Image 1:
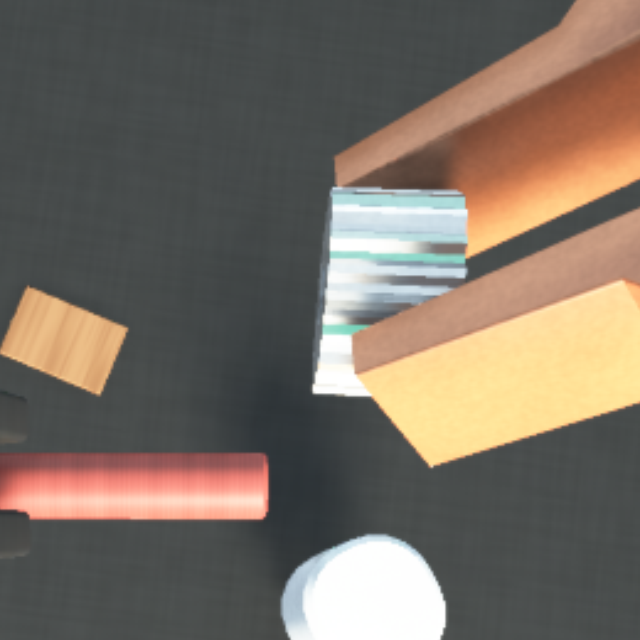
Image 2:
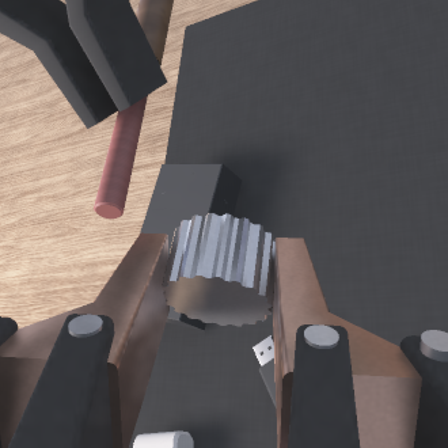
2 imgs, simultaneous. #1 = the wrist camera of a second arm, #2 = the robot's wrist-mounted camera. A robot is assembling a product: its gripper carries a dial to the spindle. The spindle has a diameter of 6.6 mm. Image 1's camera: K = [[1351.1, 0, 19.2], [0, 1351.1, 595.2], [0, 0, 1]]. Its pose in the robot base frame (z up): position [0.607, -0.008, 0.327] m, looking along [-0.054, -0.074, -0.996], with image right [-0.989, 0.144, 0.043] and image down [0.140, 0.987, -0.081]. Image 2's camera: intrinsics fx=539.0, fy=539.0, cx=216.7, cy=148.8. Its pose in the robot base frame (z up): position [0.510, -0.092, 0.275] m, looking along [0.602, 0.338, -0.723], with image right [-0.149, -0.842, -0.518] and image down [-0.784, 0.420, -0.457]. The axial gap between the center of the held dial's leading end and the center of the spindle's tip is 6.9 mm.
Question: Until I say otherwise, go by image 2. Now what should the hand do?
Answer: Swing the dial's tail end 5 degrees to the right, pivoting on its leading end. Move the dial 26 mm to the left and 5 mm away from the viewer. Then guide it straight on.
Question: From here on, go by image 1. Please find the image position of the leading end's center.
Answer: (322, 292)
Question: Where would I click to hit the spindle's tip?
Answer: (265, 486)
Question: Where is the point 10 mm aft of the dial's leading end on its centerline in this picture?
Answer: (416, 296)
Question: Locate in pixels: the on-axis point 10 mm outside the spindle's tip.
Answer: (368, 486)
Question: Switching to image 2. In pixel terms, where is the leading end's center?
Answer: (225, 242)
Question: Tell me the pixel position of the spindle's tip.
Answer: (108, 212)
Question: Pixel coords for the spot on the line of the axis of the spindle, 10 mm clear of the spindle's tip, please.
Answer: (99, 252)
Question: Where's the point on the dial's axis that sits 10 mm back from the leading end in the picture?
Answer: (218, 286)
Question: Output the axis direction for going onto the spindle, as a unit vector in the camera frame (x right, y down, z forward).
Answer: [0.06, -0.77, 0.64]
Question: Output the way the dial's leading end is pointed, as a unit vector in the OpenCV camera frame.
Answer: [0.15, -0.76, 0.63]
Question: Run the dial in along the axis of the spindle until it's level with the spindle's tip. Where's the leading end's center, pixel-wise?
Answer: (227, 214)
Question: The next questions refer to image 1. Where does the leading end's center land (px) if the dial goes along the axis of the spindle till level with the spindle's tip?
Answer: (257, 292)
